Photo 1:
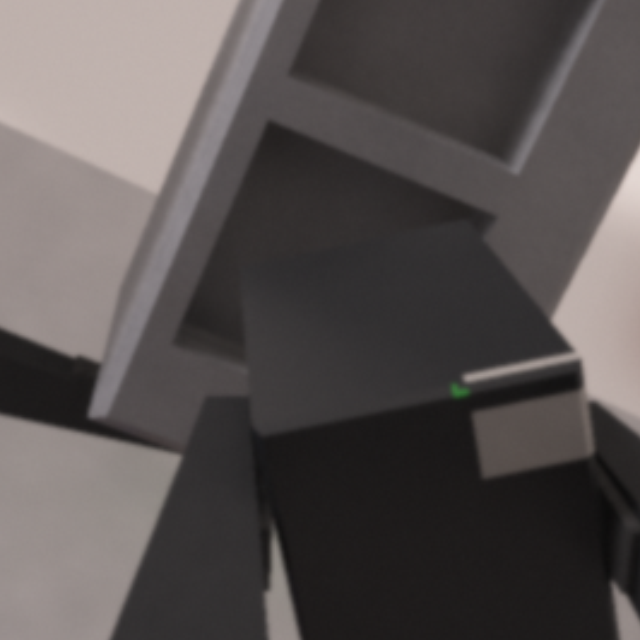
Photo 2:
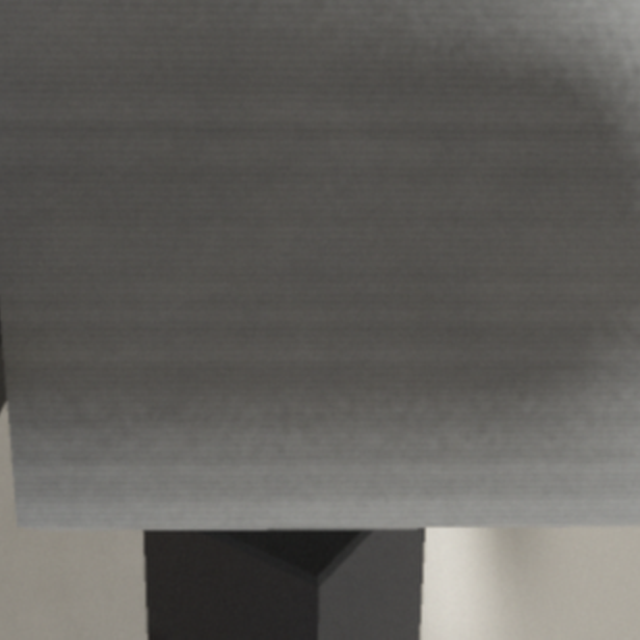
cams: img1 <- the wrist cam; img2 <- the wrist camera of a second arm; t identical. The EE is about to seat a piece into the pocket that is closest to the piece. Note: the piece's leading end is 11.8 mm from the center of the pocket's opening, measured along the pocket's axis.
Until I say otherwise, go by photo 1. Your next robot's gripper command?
Turn the piece 35° clockwise, as seen from its back end. Shift the piece 1.9 mm left and 5.6 mm towards the camera. Then push it straight in.

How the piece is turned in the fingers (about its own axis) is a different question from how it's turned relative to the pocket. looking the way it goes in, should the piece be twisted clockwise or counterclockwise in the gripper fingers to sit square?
clockwise

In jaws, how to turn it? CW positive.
+13°
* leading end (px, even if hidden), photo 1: (372,347)
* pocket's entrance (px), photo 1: (332,281)
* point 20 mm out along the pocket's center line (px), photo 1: (350,334)
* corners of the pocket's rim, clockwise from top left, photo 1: (268,119), (497,216), (392,430), (171,344)
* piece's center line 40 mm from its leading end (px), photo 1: (431,510)
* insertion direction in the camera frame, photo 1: [-0.04, -0.28, 0.96]
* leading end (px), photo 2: (289,483)
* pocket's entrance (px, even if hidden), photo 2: (313,424)
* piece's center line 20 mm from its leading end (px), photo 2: (288,612)
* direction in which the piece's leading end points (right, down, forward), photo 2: [0.01, -0.96, -0.28]
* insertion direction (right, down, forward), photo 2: [0.01, -0.96, -0.28]
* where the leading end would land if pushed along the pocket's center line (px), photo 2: (289,401)
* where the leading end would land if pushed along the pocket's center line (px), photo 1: (360,315)

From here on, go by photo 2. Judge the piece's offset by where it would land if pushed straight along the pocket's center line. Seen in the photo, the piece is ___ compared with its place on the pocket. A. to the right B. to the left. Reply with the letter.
B

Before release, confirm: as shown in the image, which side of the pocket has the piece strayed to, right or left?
Left

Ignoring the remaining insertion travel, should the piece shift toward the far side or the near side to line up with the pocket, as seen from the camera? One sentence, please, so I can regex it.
It should shift toward the near side.

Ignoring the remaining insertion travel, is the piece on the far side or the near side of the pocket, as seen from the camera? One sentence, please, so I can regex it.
It is on the far side.
